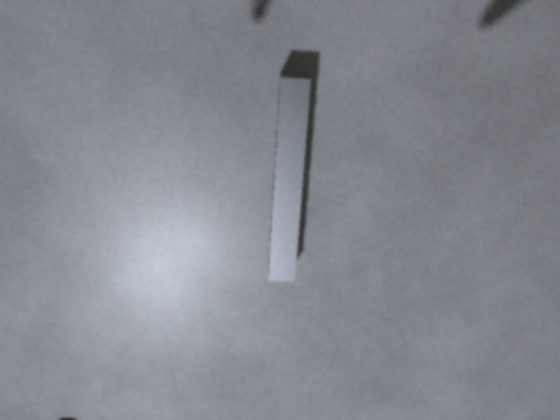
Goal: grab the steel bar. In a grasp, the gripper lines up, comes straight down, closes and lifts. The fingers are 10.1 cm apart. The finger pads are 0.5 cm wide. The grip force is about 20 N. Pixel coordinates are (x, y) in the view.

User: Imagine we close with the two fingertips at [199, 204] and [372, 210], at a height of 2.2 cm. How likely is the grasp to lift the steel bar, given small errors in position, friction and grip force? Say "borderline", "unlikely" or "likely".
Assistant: borderline
